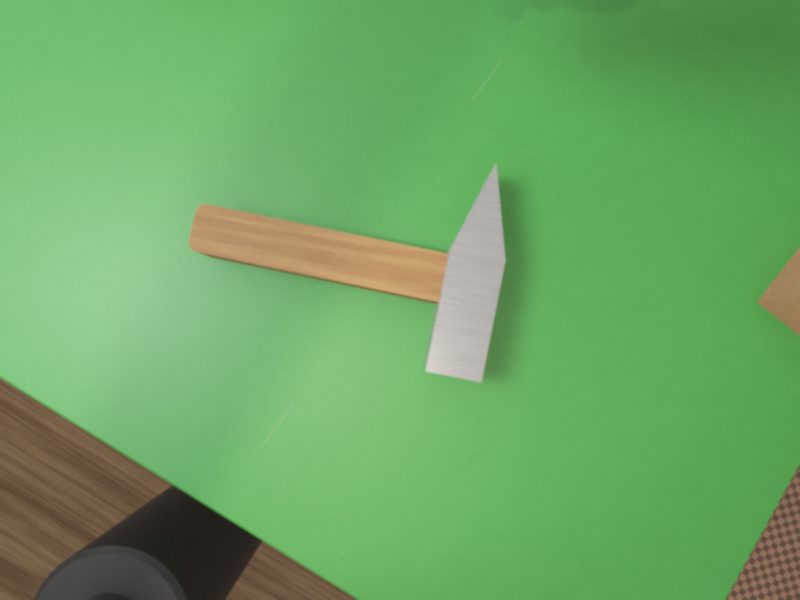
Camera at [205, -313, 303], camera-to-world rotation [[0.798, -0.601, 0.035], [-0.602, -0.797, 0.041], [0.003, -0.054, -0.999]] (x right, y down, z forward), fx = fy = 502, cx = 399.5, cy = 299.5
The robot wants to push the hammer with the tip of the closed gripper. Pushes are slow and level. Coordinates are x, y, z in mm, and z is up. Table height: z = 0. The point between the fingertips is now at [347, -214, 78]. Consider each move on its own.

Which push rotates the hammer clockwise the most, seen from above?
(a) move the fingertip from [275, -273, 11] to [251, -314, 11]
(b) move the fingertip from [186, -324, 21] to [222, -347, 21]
(a)

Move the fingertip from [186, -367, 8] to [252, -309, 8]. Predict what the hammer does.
It slides along with almost no turn.

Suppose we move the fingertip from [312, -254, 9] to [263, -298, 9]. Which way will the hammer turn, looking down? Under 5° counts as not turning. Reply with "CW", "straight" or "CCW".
CW

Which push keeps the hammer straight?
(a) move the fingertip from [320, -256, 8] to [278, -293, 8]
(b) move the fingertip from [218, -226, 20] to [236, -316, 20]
(a)

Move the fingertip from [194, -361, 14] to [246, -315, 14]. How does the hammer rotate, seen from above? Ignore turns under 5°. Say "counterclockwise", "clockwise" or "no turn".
no turn

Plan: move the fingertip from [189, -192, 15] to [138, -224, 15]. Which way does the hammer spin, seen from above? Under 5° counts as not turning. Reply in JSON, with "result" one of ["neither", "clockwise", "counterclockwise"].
{"result": "counterclockwise"}

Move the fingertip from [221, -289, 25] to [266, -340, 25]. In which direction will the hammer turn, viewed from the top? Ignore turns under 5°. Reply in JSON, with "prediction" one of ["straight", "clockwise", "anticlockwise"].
{"prediction": "straight"}

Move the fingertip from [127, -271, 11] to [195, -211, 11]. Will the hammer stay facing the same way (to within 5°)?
No

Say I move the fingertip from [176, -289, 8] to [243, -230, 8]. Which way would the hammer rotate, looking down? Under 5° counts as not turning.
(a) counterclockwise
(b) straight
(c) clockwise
c

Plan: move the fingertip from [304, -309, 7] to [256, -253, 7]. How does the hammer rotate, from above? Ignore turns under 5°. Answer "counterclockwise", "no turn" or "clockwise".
counterclockwise

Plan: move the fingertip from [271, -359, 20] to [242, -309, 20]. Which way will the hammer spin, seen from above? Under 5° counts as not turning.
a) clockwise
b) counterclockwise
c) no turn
c
